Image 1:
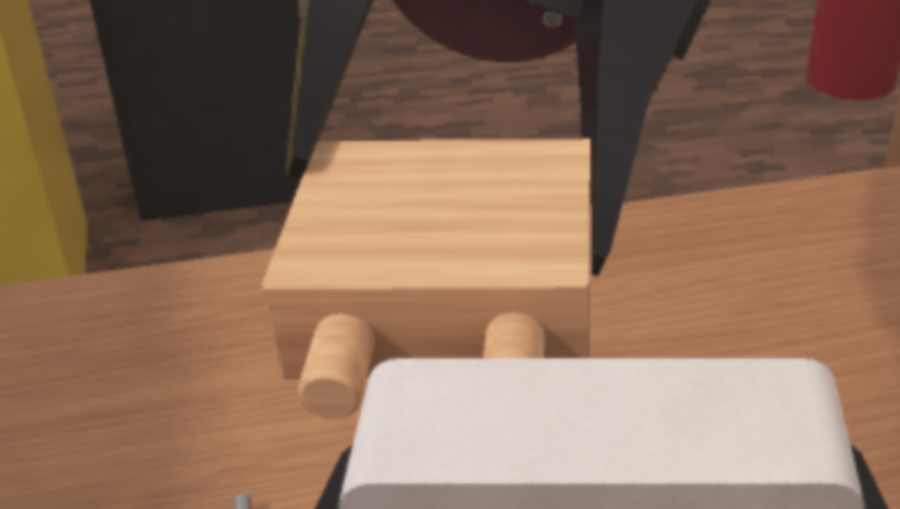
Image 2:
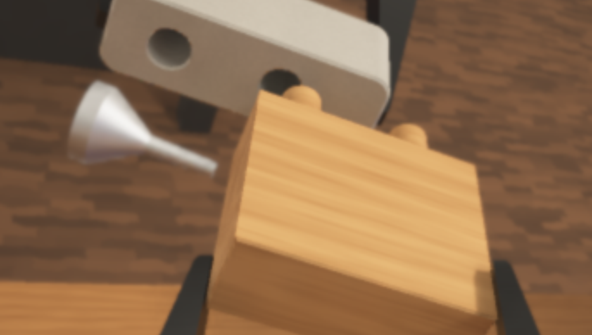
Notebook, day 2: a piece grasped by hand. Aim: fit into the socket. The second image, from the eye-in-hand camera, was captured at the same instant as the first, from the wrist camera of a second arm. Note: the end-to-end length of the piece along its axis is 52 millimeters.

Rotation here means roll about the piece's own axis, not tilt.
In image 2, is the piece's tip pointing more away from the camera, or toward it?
Away

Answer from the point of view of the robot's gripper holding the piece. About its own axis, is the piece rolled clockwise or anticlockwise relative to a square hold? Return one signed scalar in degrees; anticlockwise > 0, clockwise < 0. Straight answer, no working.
-22

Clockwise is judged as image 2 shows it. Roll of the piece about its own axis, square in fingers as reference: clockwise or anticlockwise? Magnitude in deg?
22 deg clockwise

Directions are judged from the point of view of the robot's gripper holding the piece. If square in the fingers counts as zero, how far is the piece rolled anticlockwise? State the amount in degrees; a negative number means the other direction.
-22

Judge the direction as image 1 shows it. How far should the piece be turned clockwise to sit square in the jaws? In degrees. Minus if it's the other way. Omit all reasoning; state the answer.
22
